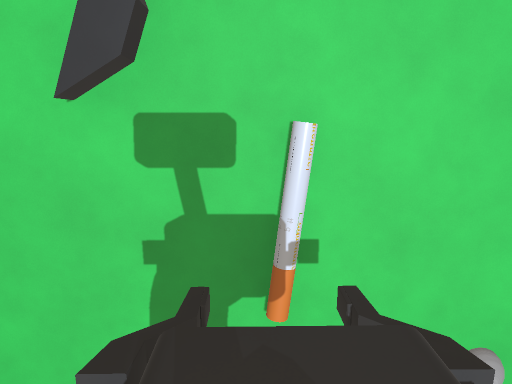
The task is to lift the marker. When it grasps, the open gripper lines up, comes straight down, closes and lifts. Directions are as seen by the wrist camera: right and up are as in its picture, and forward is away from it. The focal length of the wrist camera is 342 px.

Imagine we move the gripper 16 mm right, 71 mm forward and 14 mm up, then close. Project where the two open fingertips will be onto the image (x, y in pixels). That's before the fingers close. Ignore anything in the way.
(248, 242) and (335, 242)

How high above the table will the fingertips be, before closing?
22 mm

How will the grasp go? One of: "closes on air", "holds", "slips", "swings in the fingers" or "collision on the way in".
closes on air

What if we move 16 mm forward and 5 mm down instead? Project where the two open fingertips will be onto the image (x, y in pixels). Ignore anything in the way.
(214, 298) and (329, 297)

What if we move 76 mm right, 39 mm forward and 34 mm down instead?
(354, 337) and (455, 336)

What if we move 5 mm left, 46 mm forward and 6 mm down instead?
(212, 283) and (310, 282)

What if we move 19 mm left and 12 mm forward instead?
(172, 290) and (291, 289)
